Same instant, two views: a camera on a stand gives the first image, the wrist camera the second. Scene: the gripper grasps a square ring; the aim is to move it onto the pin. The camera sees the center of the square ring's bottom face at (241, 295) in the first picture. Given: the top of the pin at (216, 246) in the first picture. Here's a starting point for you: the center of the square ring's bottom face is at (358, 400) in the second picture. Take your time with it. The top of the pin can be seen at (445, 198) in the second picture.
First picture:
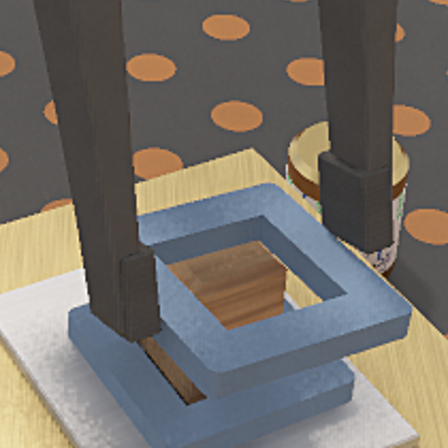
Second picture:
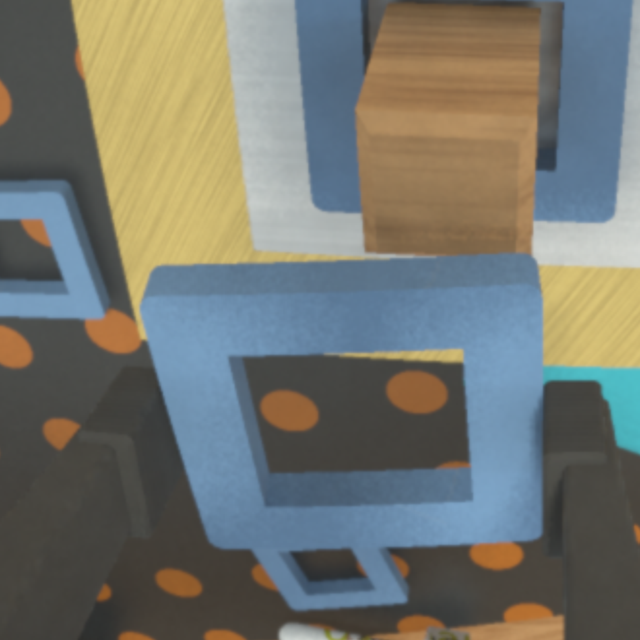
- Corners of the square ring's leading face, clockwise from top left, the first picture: (77, 256), (268, 205), (412, 337), (209, 402)
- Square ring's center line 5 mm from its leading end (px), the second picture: (356, 433)
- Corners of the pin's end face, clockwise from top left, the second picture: (370, 134), (519, 140), (515, 257), (377, 251)
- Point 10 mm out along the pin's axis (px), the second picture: (436, 259)
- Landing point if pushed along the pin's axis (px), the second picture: (369, 345)
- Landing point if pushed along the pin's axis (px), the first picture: (238, 336)
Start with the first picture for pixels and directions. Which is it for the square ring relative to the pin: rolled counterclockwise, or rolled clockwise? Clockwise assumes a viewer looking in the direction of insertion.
Counterclockwise
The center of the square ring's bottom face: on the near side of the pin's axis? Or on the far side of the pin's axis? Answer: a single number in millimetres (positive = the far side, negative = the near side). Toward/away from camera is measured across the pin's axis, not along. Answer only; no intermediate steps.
-22.8
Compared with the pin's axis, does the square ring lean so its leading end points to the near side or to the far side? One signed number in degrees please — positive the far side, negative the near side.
-4
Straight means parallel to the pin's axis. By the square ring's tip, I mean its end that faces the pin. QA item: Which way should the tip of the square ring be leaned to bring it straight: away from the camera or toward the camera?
The tip should be leaned 4° away from the camera.
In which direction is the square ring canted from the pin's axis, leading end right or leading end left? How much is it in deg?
4° left
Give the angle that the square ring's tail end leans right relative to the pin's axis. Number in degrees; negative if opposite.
4
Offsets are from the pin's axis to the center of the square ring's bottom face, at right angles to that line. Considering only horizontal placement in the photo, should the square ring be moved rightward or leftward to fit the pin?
It should be moved leftward.
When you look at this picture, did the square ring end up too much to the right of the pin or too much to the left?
right
